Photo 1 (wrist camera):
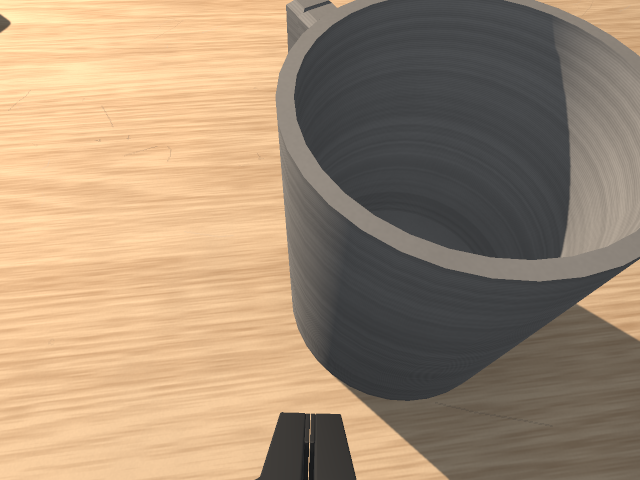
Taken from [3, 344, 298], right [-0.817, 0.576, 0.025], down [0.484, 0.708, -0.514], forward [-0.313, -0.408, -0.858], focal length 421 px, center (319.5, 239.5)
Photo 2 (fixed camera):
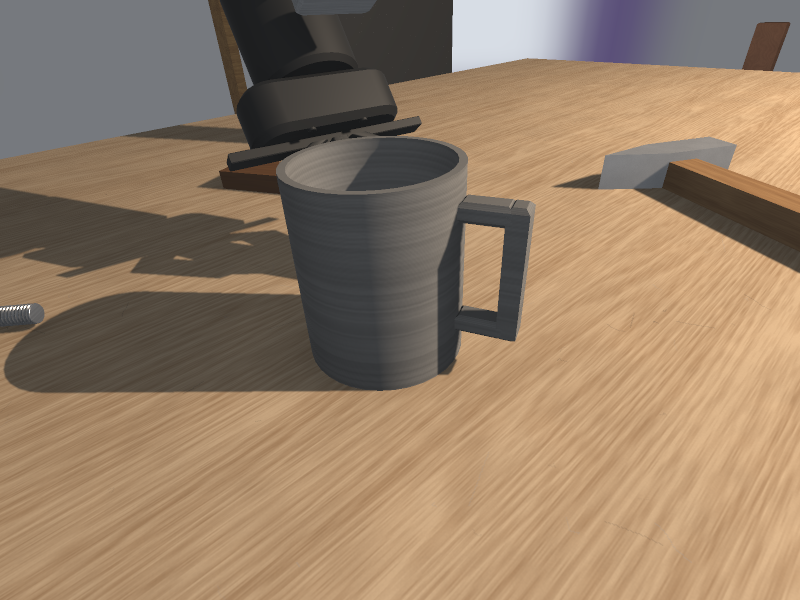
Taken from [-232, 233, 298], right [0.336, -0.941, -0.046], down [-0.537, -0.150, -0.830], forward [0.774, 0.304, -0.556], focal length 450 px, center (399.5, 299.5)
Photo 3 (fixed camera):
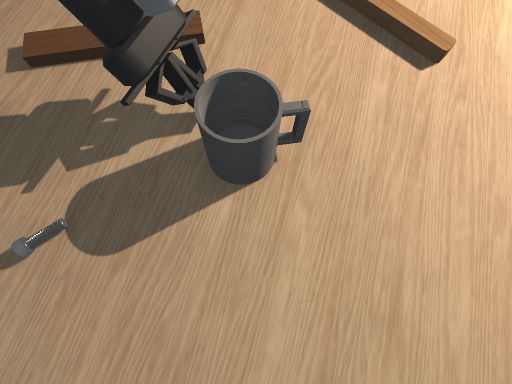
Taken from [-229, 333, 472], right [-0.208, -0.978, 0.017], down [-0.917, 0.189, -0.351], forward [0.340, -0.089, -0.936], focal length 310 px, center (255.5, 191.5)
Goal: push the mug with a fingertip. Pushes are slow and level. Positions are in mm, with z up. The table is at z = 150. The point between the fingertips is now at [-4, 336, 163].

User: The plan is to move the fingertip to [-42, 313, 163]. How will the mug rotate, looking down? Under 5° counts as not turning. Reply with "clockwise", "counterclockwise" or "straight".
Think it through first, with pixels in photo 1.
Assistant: The push goes from [309, 447] to [365, 316].
In photo 1, it goes mostly up.
The center of mass is at [405, 224]. Projected to the push's height, it's at [390, 264].
The push's line passes through the center of mass.
Pushing up, through the center of mass, slides it with almost no turn.
Answer: straight

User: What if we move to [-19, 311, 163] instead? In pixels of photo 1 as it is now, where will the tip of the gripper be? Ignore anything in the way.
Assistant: [304, 349]

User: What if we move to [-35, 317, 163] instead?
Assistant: [356, 334]

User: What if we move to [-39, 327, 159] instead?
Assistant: [382, 358]
